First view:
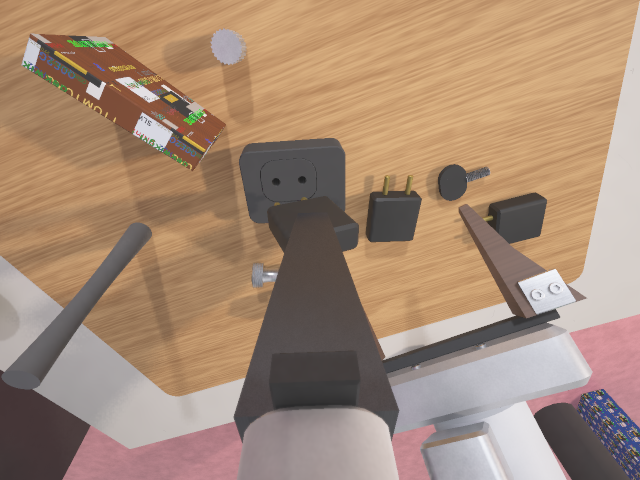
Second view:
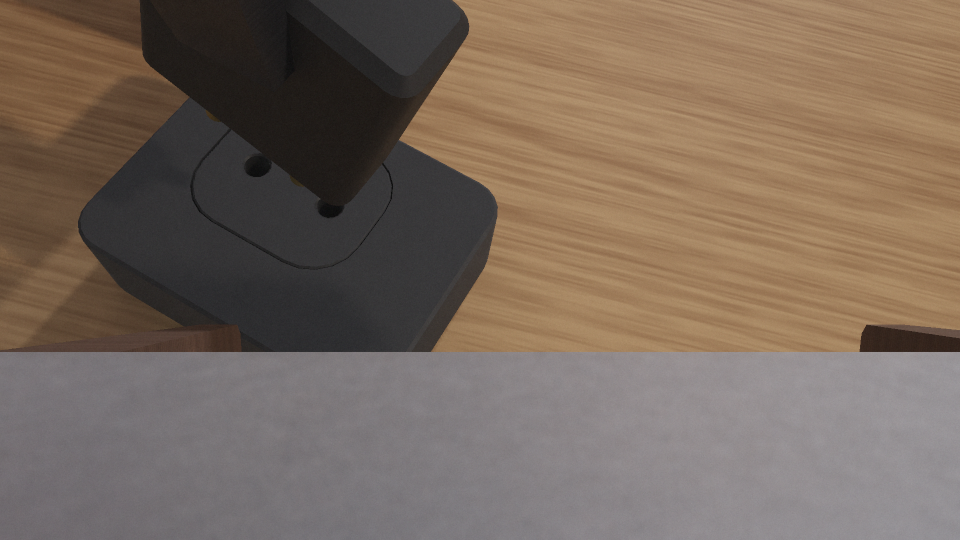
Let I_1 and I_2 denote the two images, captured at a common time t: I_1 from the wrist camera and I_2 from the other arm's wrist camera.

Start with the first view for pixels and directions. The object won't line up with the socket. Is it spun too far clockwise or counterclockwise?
It's spun 1.7° too far clockwise.
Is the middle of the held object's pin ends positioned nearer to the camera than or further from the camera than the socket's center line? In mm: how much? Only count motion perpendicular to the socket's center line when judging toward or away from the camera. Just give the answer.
6.0 mm further
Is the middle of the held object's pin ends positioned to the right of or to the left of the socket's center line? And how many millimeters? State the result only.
1.0 mm right
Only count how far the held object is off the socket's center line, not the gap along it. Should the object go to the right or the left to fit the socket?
It should go to the left.
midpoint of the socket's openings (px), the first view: (289, 181)
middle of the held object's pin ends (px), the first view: (290, 202)
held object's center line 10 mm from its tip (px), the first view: (295, 208)
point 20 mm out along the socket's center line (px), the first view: (288, 192)
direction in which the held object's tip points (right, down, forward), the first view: [-0.40, -0.48, 0.78]
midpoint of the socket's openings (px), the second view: (292, 185)
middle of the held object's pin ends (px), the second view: (259, 144)
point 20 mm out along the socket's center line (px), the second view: (279, 130)
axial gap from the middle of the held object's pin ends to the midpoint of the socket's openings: 22.7 mm
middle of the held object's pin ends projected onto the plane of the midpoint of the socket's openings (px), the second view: (277, 206)
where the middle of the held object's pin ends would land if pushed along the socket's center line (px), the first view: (290, 188)
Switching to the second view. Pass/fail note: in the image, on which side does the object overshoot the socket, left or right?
Left
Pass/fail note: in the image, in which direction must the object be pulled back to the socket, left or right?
Right
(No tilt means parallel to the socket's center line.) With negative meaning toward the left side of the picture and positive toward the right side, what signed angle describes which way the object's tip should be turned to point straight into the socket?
+12.6°
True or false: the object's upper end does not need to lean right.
true
